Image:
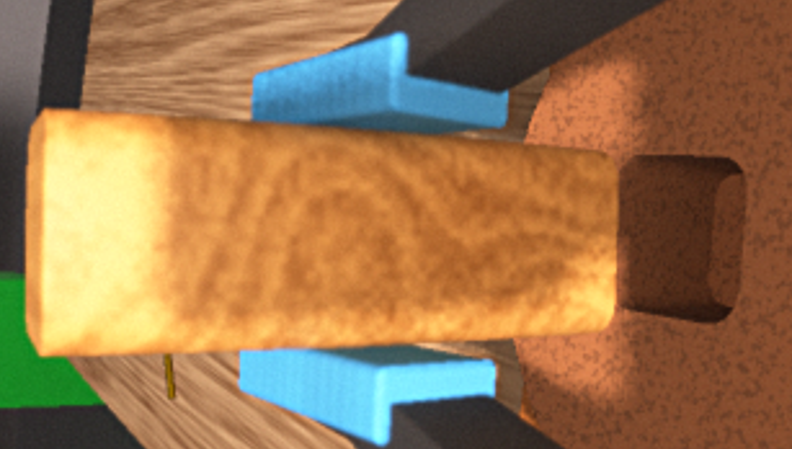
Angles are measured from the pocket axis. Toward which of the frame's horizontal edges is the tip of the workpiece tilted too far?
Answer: Toward the top edge
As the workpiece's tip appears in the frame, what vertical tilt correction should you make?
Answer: Tip tilted down
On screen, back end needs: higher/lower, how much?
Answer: Higher, 2°
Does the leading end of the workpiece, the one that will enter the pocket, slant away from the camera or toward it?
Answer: toward
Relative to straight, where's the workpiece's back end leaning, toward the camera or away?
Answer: It's leaning away from the camera.
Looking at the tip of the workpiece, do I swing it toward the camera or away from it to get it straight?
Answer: Away
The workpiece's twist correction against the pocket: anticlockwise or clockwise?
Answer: The twist correction is clockwise.
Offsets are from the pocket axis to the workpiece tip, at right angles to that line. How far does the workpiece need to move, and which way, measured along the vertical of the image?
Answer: 2 mm toward the top
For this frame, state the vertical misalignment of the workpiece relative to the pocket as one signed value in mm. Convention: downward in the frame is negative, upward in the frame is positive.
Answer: -2 mm
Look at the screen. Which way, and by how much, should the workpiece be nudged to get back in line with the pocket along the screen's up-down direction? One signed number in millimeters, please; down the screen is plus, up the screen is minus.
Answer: -2 mm
